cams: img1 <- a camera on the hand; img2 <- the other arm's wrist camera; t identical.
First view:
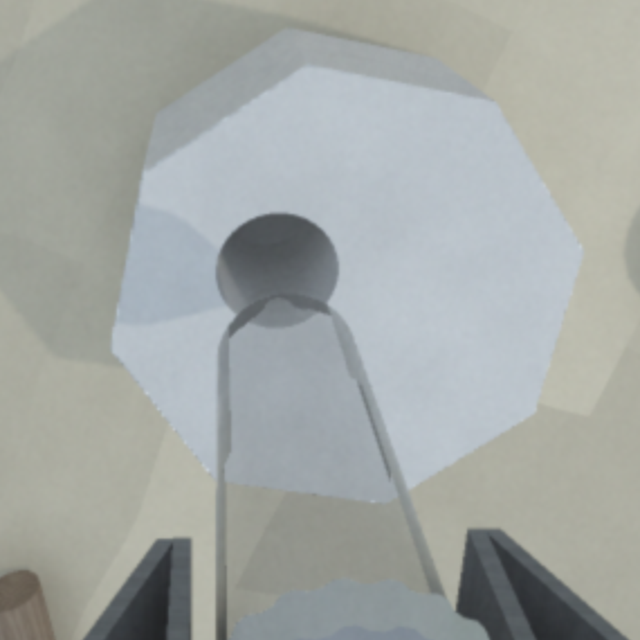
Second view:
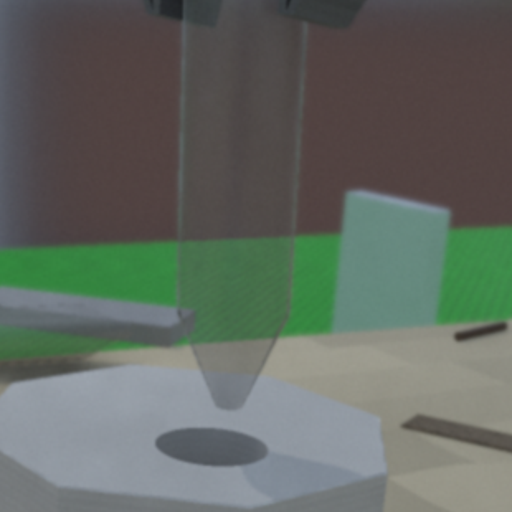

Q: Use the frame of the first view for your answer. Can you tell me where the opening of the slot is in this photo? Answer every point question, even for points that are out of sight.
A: [277, 271]
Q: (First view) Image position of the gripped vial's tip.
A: [279, 312]
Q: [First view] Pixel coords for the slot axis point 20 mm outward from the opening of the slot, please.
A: [285, 316]
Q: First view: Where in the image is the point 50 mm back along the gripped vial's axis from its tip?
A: [302, 451]
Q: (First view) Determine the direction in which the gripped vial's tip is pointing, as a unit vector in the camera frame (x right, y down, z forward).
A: [-0.08, -0.19, 0.98]
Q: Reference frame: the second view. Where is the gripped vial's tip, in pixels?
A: [229, 405]
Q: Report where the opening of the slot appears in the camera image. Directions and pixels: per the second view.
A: [211, 446]
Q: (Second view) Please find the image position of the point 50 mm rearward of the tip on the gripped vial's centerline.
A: [238, 175]
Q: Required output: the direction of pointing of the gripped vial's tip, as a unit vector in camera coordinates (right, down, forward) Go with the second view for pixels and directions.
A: [0.03, 0.93, 0.36]
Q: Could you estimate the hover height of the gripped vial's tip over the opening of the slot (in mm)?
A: 8.4 mm
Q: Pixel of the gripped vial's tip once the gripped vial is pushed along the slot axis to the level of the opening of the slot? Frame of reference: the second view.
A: [226, 441]
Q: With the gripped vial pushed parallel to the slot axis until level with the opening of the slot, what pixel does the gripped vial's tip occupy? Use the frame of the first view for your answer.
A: [275, 293]
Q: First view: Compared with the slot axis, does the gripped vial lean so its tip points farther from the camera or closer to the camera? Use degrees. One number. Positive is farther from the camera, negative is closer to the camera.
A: 4
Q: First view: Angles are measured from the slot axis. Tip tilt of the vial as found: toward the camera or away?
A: As found, the tip is tilted 4° away from the camera.
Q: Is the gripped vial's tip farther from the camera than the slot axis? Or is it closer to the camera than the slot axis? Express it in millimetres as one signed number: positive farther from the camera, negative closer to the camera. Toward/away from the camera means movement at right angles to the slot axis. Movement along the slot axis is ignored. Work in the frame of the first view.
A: 4.7
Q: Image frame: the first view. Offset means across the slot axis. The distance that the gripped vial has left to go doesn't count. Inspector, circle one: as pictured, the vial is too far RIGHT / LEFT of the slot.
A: Left
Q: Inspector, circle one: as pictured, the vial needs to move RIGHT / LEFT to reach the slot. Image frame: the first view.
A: Right
